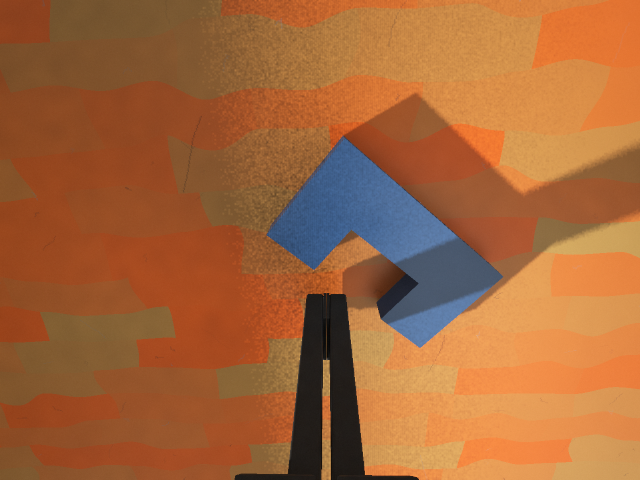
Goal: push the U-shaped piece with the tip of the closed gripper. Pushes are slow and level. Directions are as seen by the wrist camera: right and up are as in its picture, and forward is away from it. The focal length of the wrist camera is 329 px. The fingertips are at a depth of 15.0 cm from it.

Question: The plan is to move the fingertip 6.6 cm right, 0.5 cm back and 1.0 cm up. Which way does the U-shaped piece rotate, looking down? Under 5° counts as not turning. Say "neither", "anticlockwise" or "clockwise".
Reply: anticlockwise
